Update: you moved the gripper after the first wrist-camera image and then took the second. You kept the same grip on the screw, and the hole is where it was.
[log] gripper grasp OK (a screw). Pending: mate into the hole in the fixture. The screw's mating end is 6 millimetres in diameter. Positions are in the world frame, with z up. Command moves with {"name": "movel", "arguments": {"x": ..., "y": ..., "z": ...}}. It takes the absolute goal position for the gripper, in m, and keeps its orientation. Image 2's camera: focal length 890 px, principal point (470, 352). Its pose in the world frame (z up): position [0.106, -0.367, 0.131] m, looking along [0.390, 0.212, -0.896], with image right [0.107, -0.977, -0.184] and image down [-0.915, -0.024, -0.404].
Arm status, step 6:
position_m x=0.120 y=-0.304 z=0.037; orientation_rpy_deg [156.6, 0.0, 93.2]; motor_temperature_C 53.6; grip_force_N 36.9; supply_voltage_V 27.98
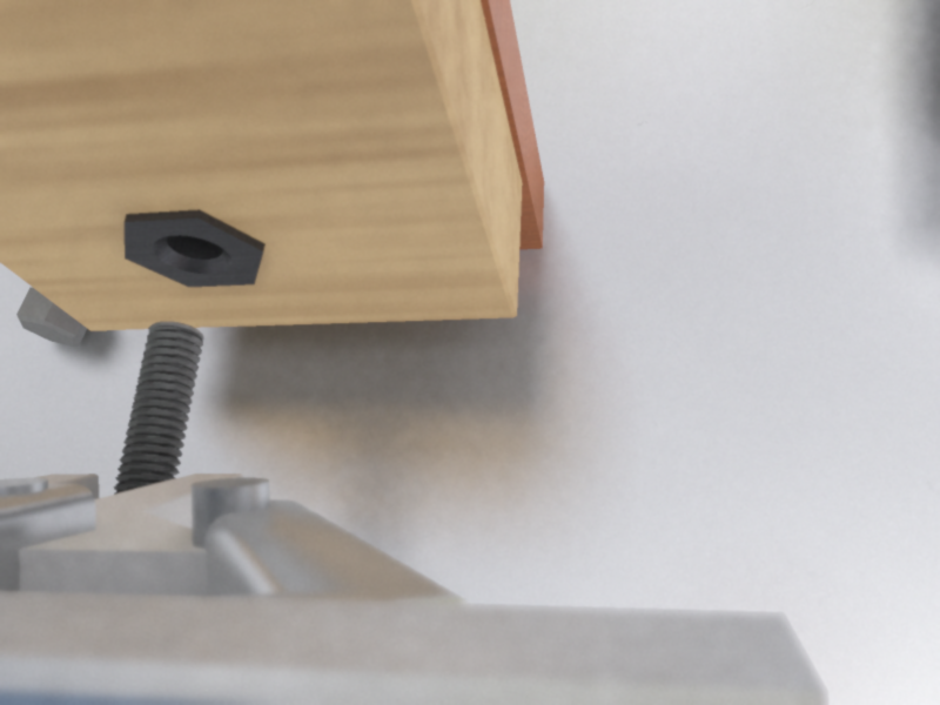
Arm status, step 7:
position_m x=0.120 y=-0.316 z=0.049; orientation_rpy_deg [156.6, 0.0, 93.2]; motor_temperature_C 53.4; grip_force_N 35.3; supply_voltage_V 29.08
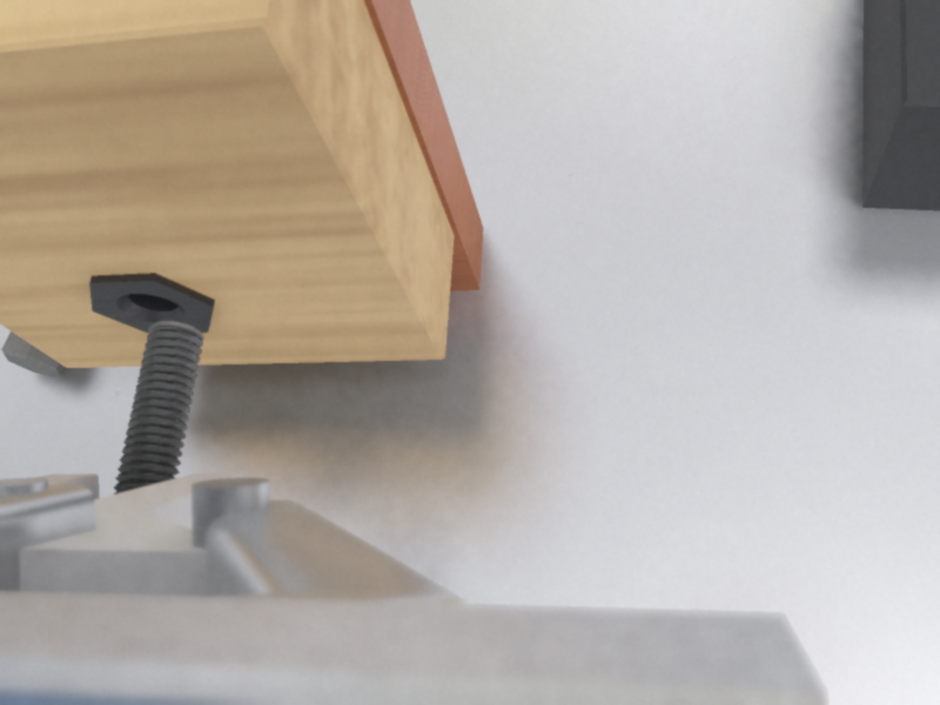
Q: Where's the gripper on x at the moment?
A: 0.120
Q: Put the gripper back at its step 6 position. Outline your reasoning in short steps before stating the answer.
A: Now at x=0.120 y=-0.316 z=0.049
Move by x=0.000 y=0.012 z=-0.012
x: 0.120 + 0.000 = 0.120
y: -0.316 + 0.012 = -0.304
z: 0.049 - 0.012 = 0.037
=> {"name": "movel", "arguments": {"x": 0.120, "y": -0.304, "z": 0.037}}
